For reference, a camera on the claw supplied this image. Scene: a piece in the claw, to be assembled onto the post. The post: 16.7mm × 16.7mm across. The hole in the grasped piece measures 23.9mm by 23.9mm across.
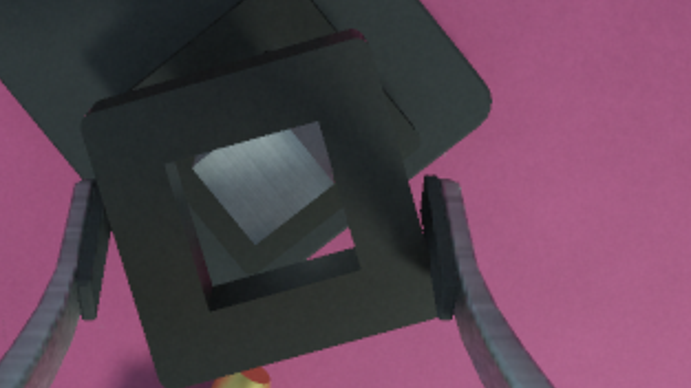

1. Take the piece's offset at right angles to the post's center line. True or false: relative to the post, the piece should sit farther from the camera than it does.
False
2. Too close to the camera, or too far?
Too far.
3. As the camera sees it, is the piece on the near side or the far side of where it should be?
the far side
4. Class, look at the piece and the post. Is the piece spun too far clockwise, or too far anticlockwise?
clockwise
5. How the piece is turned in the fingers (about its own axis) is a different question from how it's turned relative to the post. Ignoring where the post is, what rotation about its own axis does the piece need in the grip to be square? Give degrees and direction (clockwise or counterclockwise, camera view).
16° clockwise
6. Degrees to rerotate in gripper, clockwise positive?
+16°
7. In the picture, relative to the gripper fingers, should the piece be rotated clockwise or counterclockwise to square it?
It should be rotated clockwise.
